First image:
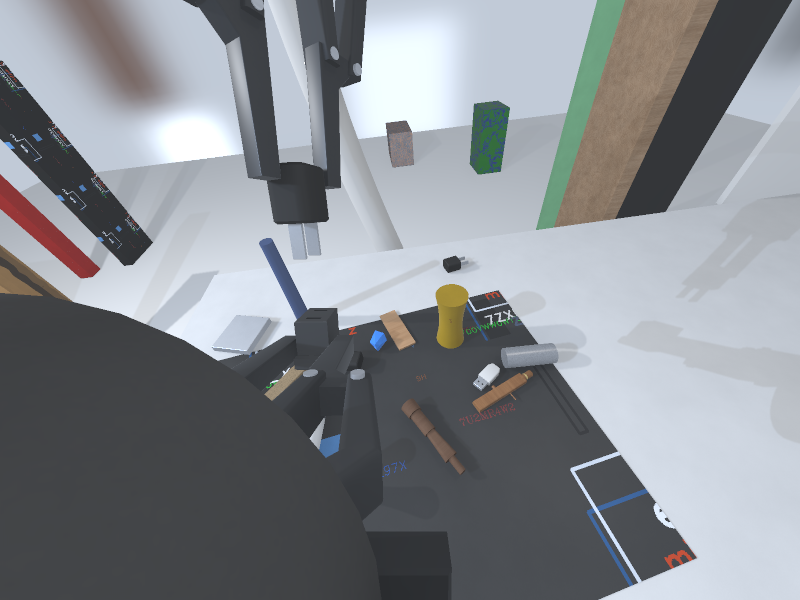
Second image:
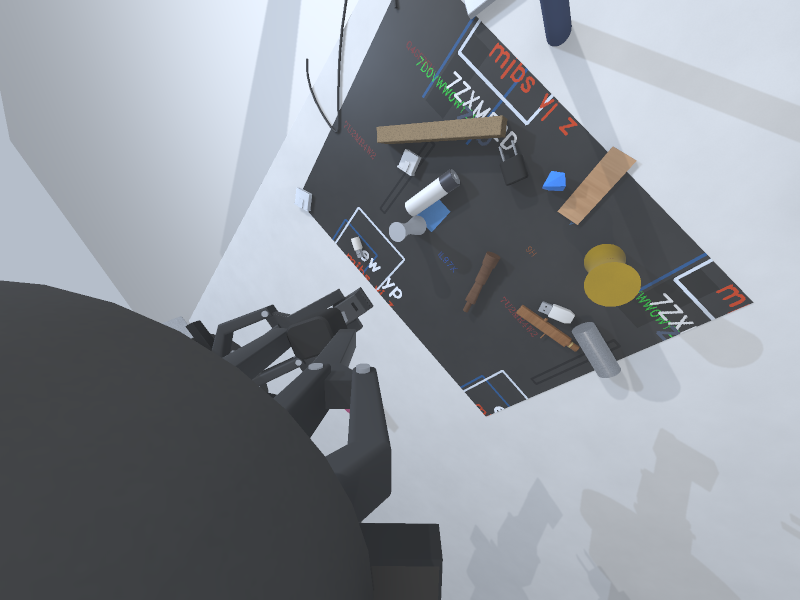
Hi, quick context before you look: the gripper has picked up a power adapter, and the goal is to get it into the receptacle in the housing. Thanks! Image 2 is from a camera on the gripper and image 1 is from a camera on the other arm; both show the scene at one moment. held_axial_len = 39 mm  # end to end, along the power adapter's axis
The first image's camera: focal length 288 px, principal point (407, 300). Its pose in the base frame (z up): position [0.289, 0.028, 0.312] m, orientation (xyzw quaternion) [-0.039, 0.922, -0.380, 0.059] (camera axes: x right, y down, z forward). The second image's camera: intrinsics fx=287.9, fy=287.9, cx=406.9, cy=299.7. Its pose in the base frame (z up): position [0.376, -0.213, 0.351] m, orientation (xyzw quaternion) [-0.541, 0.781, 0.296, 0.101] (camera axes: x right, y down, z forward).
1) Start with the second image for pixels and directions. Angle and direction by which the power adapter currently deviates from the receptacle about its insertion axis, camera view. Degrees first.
14° clockwise
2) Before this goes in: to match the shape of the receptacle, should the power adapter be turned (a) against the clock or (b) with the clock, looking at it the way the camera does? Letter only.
a
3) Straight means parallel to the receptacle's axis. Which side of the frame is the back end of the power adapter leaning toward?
Left
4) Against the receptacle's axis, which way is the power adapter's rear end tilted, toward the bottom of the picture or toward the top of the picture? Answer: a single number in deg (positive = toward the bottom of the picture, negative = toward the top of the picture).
0
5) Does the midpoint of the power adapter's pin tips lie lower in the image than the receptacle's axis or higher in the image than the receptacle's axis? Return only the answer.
Higher
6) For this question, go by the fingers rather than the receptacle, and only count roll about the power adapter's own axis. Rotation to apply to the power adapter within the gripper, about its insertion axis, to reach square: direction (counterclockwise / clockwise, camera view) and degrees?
clockwise, 20°
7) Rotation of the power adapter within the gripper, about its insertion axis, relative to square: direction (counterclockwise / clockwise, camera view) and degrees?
counterclockwise, 20°
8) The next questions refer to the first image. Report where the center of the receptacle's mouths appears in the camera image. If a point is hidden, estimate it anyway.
(317, 314)
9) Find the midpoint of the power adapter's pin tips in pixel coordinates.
(308, 257)
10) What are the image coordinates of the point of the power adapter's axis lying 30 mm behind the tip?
(298, 189)
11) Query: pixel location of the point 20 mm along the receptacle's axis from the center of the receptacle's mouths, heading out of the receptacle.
(313, 274)
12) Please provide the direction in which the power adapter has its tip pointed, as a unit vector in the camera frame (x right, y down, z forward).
[0.04, 0.96, 0.29]
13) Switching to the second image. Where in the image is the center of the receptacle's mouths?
(347, 311)
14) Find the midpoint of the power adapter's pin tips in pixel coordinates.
(335, 319)
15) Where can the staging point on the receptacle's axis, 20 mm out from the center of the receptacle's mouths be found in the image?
(340, 318)
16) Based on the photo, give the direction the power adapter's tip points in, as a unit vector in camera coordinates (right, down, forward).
[0.06, -0.17, 0.98]
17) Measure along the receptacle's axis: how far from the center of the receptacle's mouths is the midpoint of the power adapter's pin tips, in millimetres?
28 mm
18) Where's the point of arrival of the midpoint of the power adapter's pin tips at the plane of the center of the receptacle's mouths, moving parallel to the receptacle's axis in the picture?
(345, 309)
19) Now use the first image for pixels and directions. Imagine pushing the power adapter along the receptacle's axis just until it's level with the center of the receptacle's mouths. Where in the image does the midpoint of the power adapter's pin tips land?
(313, 314)
